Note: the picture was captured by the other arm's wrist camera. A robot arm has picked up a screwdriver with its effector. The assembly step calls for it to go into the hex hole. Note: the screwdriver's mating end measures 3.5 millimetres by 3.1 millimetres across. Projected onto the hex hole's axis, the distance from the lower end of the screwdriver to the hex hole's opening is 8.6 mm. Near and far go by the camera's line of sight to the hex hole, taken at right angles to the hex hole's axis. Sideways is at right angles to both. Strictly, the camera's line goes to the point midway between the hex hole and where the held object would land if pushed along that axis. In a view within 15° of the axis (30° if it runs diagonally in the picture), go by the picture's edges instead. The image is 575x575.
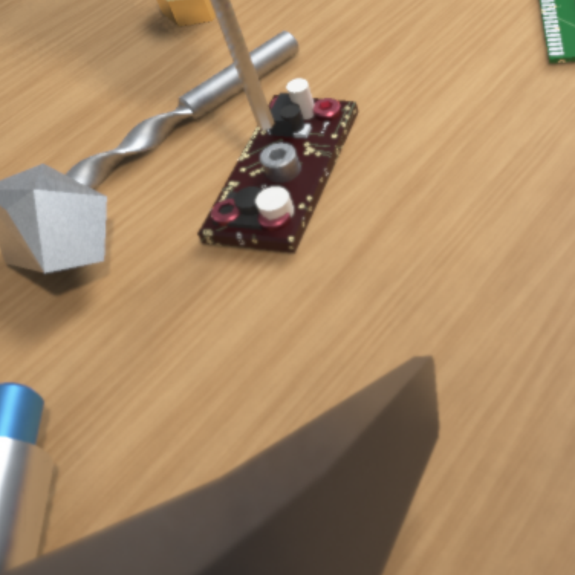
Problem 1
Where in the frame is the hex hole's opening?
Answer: (277, 153)
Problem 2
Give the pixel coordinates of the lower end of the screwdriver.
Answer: (266, 125)
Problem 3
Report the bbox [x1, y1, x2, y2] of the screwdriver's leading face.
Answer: [258, 120, 274, 130]
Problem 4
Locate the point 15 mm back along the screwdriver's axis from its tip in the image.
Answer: (245, 69)
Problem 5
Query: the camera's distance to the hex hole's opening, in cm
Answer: 20.5 cm
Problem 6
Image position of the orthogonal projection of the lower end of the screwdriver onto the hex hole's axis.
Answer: (266, 125)
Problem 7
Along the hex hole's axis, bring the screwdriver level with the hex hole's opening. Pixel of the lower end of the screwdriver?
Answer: (277, 154)
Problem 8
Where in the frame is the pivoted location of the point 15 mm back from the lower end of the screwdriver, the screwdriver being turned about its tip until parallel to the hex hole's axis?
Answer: (245, 69)
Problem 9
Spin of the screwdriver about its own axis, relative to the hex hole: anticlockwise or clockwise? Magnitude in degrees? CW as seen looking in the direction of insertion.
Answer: Unclear from this view: somewhere between 19° clockwise and 15° anticlockwise. A closer look or another angle would help.
